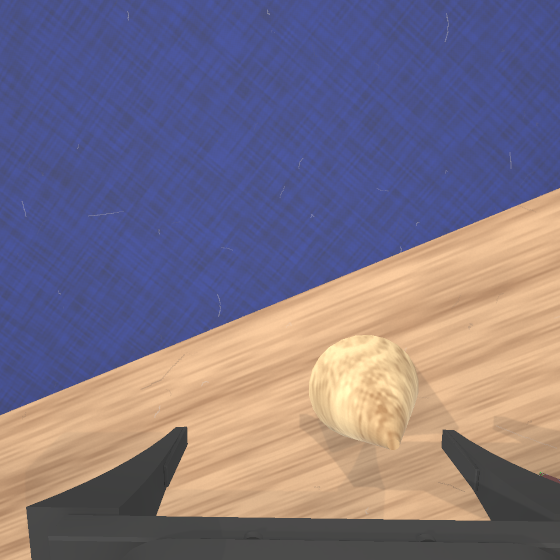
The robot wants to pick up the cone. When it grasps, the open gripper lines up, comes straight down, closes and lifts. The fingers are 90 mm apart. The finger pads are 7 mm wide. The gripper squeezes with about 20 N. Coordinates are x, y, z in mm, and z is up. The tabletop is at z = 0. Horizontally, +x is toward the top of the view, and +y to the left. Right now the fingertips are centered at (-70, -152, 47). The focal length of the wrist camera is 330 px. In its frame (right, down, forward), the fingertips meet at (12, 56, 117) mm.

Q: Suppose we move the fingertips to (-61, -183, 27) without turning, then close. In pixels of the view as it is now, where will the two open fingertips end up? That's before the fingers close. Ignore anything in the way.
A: (276, 386) and (496, 389)

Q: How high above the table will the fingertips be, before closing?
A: 27 mm

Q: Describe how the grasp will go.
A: A finger catches its edge, and pushes it aside.

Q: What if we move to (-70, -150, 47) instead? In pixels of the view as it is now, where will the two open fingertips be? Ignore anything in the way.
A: (184, 435) and (437, 438)

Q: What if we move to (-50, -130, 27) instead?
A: (146, 359) and (366, 361)
